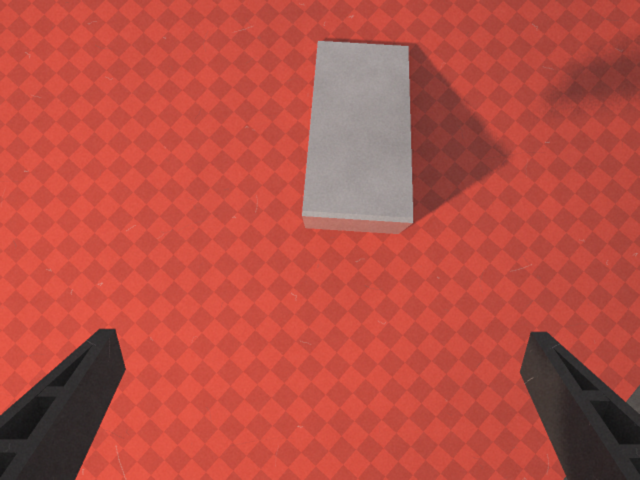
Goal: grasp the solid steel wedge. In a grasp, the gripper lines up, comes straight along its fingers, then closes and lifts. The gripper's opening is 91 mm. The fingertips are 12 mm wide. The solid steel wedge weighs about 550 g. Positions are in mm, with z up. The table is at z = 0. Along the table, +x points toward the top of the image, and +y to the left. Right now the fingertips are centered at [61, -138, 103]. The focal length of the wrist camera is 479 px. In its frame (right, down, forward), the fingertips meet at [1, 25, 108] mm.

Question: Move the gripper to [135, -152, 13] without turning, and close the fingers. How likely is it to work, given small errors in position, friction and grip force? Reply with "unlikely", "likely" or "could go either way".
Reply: likely
